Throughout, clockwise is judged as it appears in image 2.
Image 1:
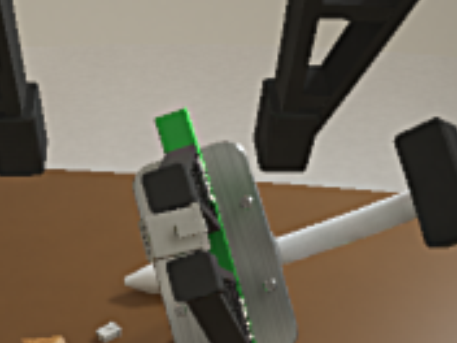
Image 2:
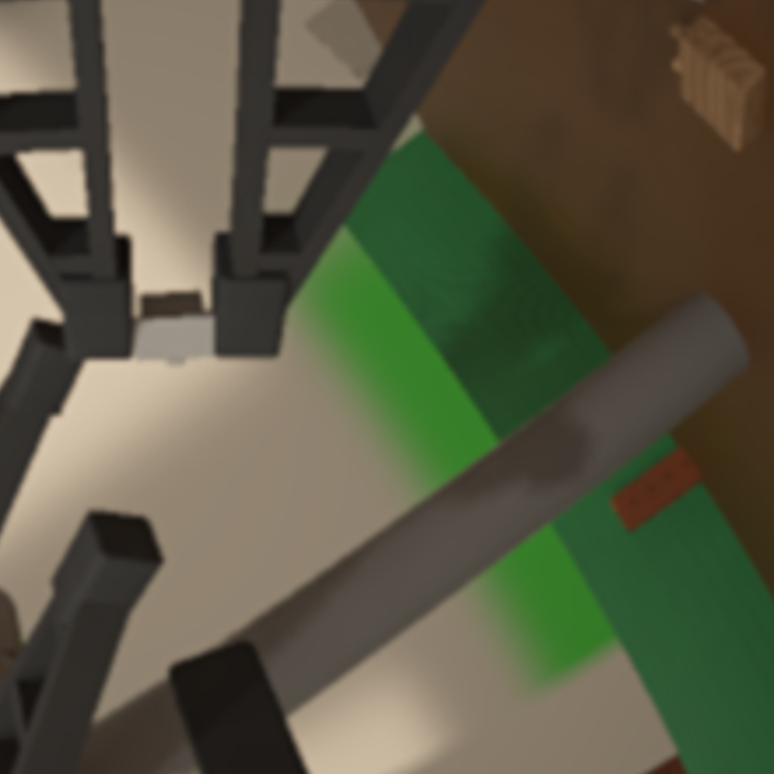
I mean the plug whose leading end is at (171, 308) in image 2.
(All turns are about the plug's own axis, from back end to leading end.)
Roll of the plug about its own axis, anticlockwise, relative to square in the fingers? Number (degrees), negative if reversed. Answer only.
+3
